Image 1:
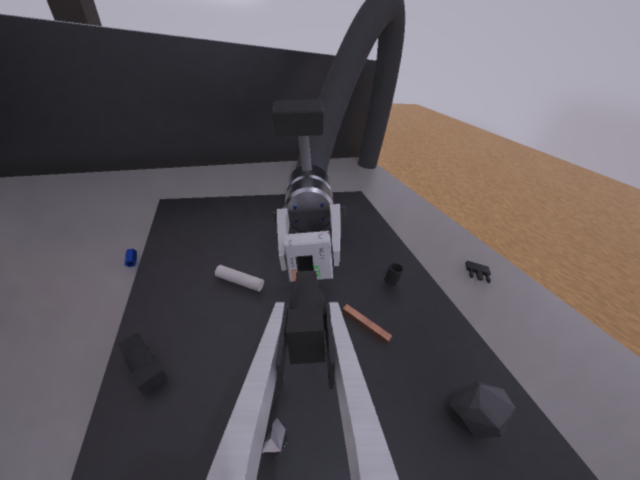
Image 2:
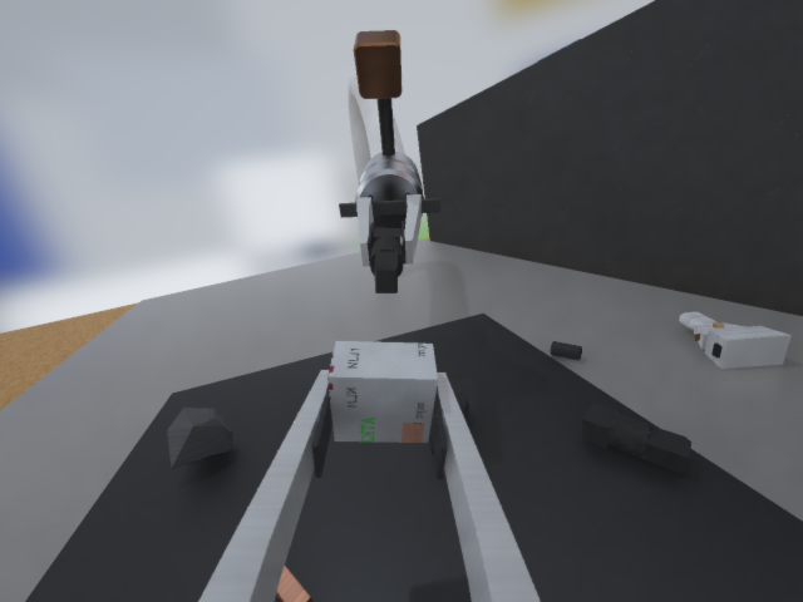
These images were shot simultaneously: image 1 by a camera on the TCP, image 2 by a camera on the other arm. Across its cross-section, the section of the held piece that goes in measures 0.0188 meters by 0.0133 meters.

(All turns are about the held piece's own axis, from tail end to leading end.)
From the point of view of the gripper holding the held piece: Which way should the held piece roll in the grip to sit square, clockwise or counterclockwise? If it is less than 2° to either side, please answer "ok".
Clockwise
